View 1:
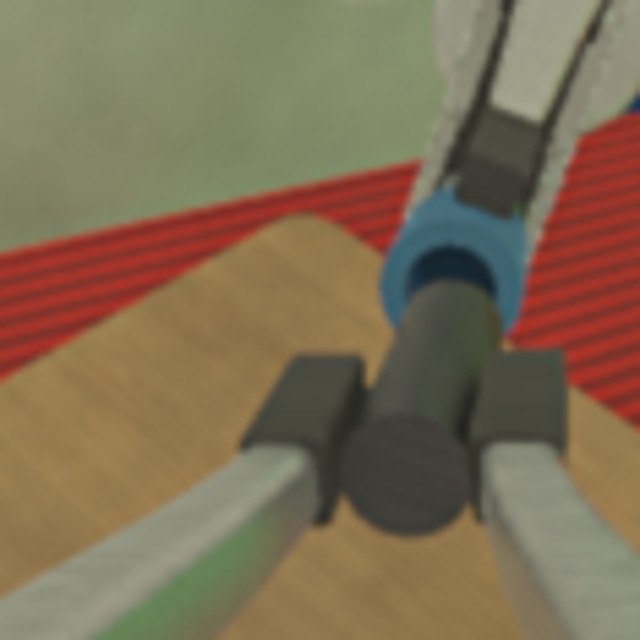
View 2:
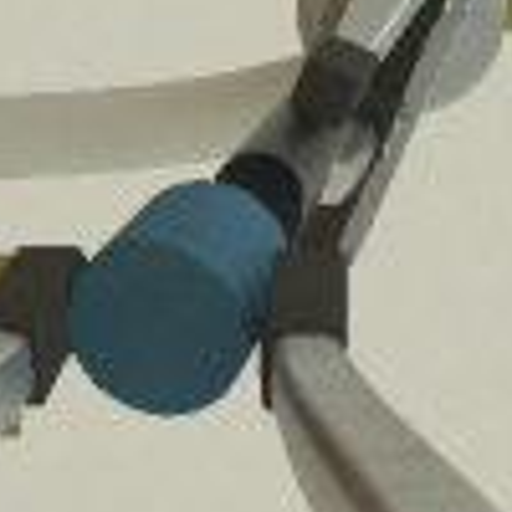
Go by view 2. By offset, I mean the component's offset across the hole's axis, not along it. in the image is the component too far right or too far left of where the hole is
too far right
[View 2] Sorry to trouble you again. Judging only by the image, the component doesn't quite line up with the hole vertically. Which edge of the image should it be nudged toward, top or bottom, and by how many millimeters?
Bottom, 1.9 mm
